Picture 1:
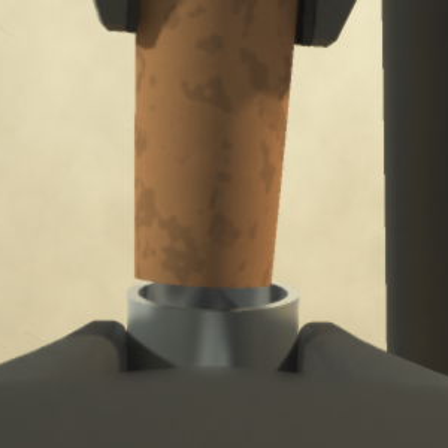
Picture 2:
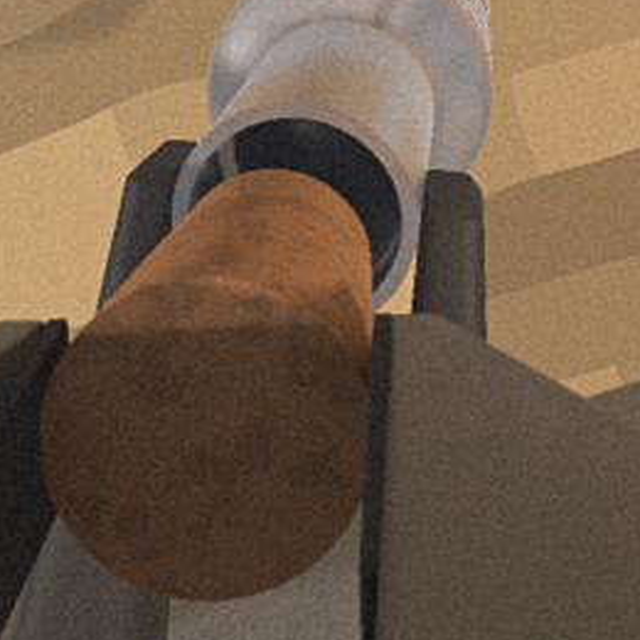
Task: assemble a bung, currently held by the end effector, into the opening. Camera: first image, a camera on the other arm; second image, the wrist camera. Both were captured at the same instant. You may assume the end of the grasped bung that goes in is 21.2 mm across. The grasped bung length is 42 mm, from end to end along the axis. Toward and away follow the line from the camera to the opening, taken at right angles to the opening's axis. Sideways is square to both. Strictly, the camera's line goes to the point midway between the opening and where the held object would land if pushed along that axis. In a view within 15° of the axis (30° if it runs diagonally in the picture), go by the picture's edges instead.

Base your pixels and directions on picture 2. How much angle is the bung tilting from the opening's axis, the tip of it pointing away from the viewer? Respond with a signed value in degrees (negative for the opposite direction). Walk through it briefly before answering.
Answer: Tip at [273, 265]
30 mm back along its center line: [231, 376]
If it were straight, that would be at [209, 416]
The difference has a component of 43.7 px toward the viewer
At about 11.97 px/mm, that's 43.7 / 11.97 = 3.7 mm
Its back end leans asin(3.7 / 30) = 7° that way, so its tip points away from the viewer
Answer: 7

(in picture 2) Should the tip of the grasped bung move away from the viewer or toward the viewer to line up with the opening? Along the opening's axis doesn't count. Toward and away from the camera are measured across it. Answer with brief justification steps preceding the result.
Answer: Picture 2: tip at [273, 265], opening at [294, 221]
Picture 1: tip at [202, 280], opening at [213, 292]
Let g be the gap along the axis, d the offset away from picture 2's camera, and s the offset to the right in picture 2
s ≈ -0.3 mm
In picture 2 it looks 4.8 mm out along the axis: 0.37 g + 0.93 d = 4.8
In picture 1 it looks 1.7 mm out along the axis: 0.98 g - 0.2 d - 0.06 s = 1.7
Solving: g = 2.6 mm, d = 4.1 mm
Answer: toward

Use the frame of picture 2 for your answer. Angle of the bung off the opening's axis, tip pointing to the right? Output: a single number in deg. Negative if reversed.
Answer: -1

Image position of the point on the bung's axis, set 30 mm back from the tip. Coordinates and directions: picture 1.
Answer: [213, 63]

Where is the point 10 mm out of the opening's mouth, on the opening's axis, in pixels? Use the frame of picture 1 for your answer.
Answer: [213, 224]

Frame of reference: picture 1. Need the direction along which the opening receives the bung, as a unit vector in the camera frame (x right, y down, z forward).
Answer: [-0.01, 0.95, 0.30]

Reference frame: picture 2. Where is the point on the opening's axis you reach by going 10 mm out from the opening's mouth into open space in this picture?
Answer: [279, 258]

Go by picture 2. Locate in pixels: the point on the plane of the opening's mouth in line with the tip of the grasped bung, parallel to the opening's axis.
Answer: [277, 255]

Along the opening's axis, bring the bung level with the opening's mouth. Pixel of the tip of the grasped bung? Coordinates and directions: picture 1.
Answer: [202, 297]

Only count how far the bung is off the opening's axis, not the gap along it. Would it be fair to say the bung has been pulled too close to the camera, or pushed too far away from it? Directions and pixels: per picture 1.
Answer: pulled

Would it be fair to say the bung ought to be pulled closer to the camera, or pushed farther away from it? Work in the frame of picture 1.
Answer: pushed
